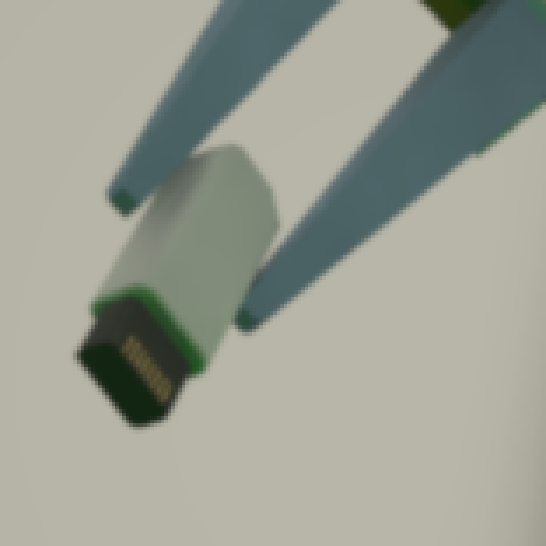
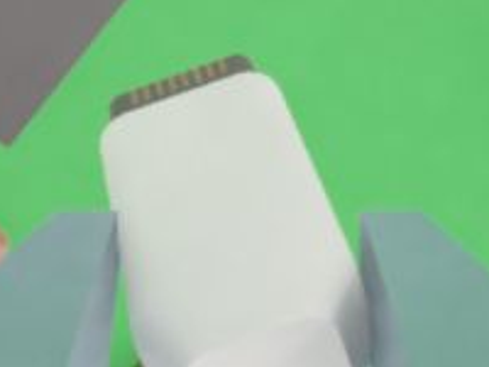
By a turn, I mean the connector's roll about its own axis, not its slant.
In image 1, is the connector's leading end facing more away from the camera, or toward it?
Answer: toward
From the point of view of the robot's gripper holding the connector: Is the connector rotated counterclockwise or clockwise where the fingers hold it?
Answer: counterclockwise
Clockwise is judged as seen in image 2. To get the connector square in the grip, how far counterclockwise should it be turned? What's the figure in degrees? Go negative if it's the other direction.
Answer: -17.6
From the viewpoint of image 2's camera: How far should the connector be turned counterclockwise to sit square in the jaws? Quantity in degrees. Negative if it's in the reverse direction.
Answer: -17.6
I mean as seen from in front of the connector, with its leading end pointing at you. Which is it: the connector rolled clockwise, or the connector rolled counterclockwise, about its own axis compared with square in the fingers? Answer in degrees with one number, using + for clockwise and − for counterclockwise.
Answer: +17.6
